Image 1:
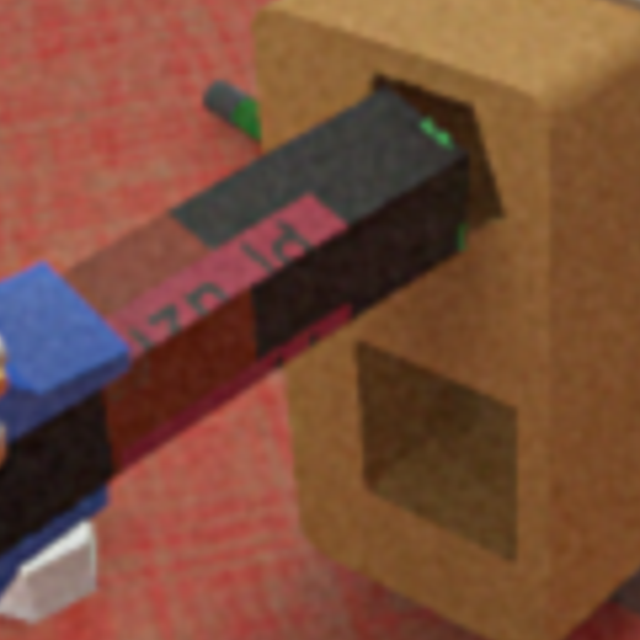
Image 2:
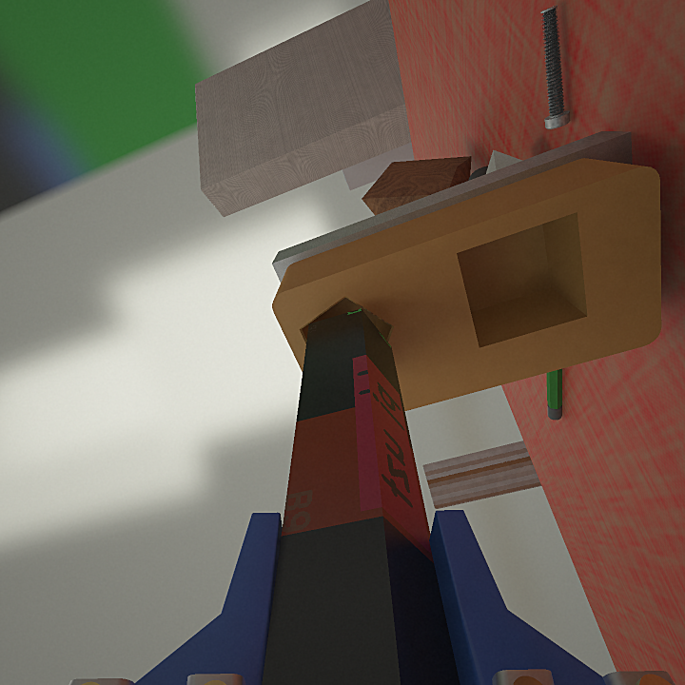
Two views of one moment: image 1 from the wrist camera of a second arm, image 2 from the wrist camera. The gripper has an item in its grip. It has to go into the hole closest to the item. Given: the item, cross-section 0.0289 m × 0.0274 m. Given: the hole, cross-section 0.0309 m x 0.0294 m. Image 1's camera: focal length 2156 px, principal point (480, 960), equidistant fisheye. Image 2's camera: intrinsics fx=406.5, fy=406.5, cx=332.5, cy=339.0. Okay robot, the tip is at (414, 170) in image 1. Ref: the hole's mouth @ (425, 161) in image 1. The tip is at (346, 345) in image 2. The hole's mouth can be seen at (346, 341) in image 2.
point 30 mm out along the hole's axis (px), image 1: (301, 244)
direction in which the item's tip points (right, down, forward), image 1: [0.66, -0.60, 0.46]
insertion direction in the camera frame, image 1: [0.61, -0.63, 0.48]
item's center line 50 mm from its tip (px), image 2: (349, 457)
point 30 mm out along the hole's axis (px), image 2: (346, 391)
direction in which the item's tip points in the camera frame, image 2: [0.01, -0.52, 0.86]
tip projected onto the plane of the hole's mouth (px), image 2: (346, 340)
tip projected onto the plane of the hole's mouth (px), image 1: (427, 162)
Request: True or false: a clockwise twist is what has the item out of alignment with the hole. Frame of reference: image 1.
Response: True
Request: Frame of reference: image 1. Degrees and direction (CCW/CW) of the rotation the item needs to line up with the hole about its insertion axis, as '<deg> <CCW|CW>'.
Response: 20 CCW
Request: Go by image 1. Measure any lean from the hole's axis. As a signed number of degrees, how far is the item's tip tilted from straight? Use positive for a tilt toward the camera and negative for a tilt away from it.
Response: +2°
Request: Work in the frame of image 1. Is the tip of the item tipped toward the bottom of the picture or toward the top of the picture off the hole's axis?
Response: down
